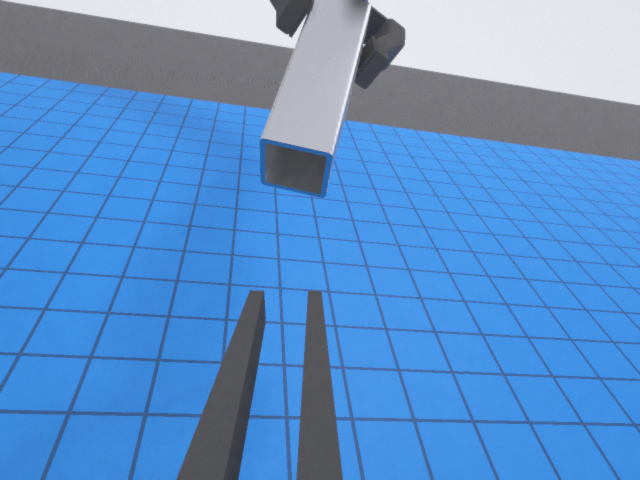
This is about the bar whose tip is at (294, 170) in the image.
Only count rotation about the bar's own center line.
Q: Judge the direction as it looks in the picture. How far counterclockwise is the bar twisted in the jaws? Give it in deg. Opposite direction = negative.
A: 27.5
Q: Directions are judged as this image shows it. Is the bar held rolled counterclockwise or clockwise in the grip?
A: counterclockwise
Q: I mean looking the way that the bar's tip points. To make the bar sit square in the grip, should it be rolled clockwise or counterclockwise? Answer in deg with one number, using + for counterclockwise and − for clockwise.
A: 27.5
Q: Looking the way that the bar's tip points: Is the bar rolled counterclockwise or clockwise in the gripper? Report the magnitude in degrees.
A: 27.5° clockwise
